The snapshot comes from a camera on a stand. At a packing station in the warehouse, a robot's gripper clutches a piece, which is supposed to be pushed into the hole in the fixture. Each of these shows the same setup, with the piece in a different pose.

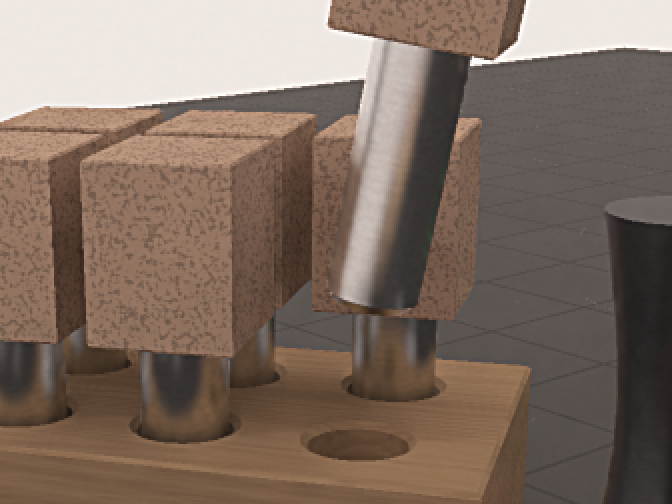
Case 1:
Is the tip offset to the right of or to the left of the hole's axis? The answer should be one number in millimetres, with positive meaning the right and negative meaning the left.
1.8

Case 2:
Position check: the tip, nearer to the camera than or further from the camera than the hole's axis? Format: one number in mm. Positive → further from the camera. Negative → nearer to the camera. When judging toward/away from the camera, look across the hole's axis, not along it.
-0.5

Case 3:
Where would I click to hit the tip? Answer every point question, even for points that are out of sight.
(370, 303)

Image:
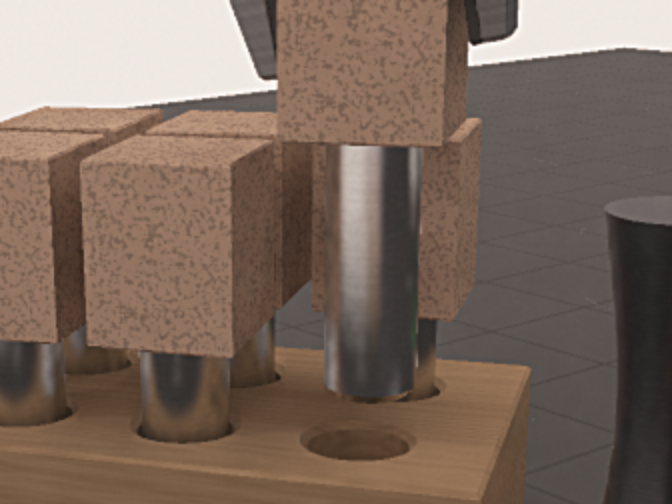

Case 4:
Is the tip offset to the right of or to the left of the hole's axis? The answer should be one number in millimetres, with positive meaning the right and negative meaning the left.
2.0

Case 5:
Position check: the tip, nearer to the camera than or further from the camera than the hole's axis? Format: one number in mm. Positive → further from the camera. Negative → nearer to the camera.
1.3

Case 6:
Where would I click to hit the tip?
(369, 392)

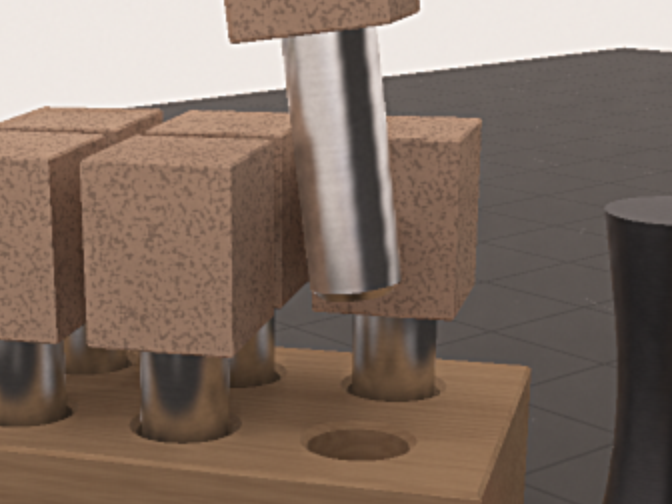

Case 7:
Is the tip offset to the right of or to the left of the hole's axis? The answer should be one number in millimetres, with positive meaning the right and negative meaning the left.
-0.6

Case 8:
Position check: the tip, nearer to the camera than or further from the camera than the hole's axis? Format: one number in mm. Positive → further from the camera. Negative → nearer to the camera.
5.1

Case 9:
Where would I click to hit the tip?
(357, 293)

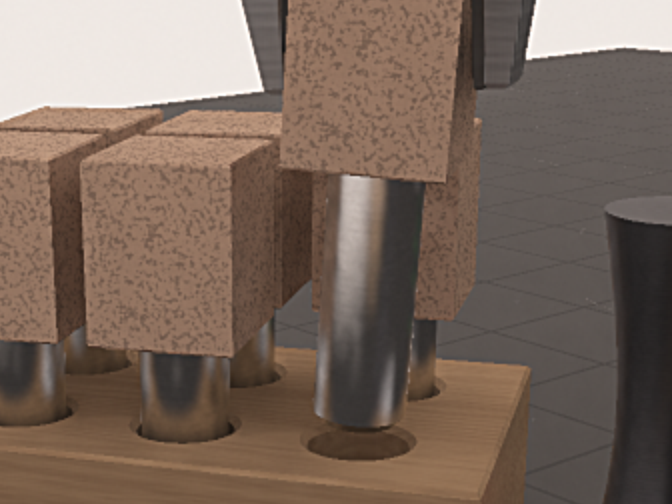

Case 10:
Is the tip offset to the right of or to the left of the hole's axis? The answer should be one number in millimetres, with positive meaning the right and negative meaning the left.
0.0

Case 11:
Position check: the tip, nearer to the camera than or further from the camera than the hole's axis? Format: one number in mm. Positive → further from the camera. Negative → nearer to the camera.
-3.0

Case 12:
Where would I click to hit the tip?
(358, 420)

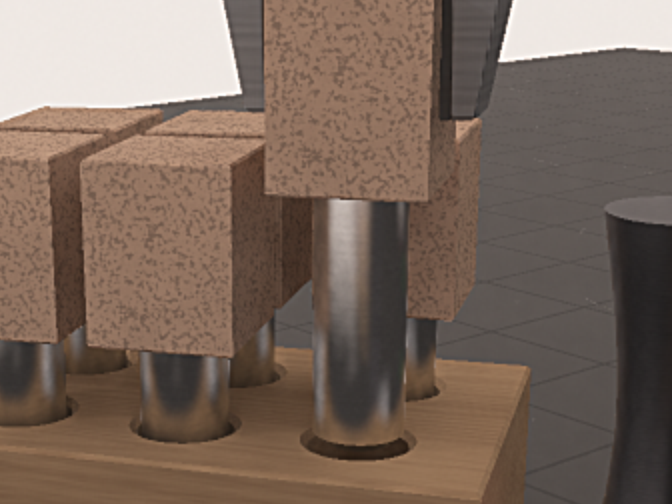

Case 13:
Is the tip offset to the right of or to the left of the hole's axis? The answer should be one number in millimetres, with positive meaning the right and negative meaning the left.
0.0

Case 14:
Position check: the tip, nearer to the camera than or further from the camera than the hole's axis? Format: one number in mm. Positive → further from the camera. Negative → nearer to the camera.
0.0

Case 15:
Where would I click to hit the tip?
(357, 439)

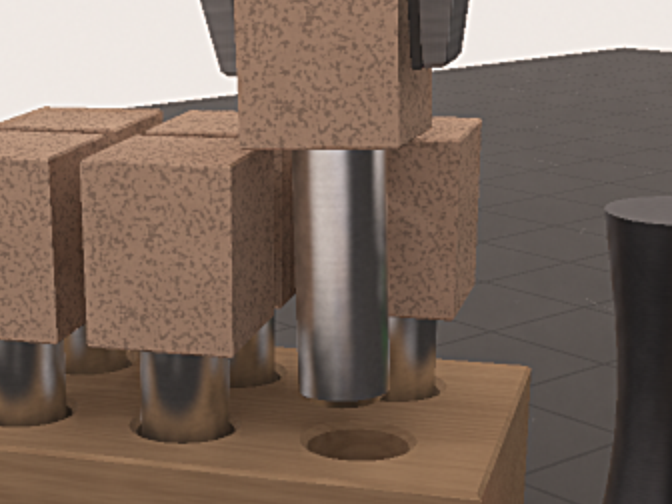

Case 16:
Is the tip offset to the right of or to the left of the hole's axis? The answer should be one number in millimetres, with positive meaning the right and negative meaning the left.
-2.7

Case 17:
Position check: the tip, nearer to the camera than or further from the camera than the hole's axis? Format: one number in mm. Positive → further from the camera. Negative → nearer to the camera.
2.1

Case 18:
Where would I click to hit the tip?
(344, 398)

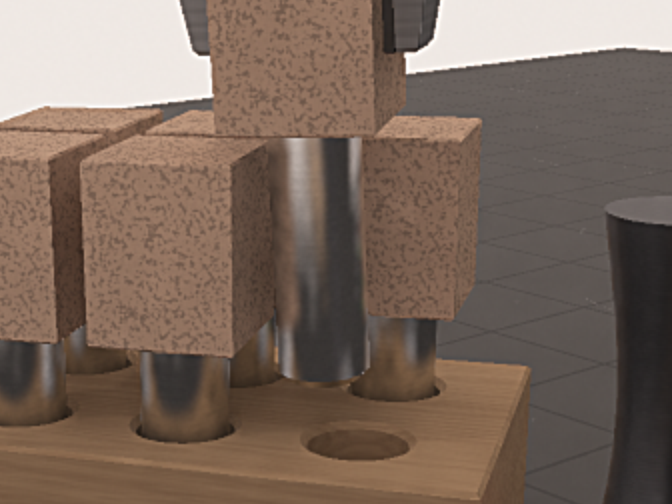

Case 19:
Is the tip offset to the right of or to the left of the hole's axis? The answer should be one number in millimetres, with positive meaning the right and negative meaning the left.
-6.7

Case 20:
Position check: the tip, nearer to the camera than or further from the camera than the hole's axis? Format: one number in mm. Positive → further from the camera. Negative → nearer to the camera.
5.8

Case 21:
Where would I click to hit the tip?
(324, 376)

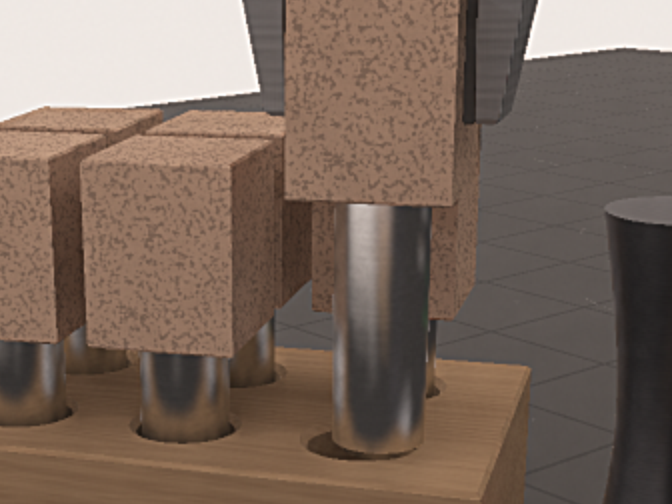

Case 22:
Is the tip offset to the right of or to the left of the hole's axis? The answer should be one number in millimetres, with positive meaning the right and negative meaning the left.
3.8

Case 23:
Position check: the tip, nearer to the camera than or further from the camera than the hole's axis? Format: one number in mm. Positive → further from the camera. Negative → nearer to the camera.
-4.0

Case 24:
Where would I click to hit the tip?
(378, 447)
